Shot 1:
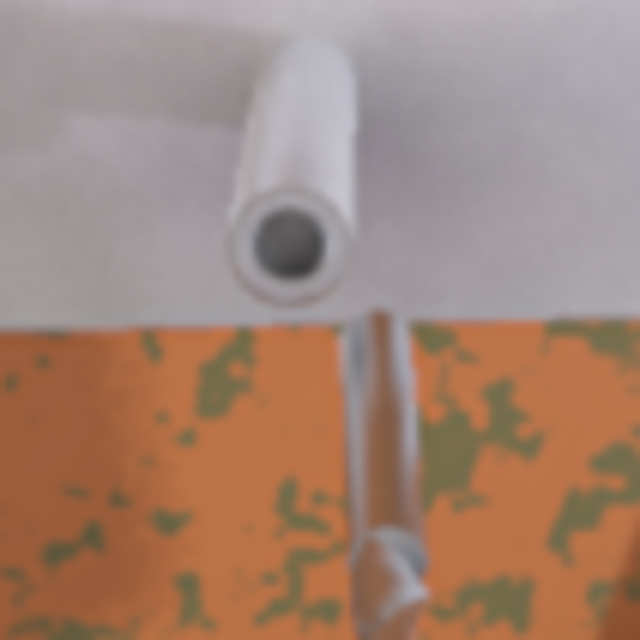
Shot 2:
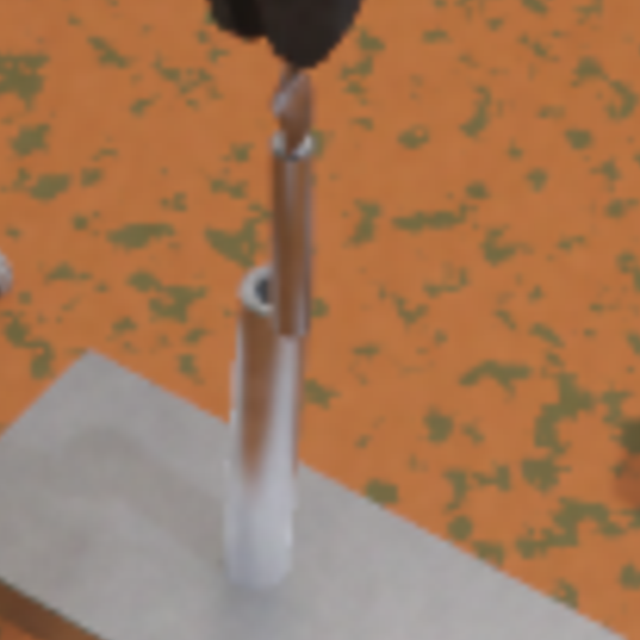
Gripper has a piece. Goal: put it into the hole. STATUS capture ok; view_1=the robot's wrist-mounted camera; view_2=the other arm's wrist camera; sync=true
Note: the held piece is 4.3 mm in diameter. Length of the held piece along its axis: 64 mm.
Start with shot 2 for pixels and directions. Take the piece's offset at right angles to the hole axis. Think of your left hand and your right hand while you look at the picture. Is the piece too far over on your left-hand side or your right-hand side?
It's too far over on the right-hand side.
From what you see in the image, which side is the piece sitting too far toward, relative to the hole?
The right
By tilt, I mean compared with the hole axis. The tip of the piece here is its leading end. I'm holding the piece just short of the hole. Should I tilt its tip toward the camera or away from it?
Toward the camera.
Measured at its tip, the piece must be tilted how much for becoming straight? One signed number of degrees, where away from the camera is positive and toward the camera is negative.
-6.9°
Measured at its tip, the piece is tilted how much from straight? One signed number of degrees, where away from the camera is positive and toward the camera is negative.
+6.9°
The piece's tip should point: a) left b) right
a
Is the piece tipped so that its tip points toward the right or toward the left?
Its tip points toward the right.
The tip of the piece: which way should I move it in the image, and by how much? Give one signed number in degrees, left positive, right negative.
2.8°
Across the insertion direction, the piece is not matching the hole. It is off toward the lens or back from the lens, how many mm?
Toward the lens, 7.2 mm.
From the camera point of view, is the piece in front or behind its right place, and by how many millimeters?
In front, 7.2 mm
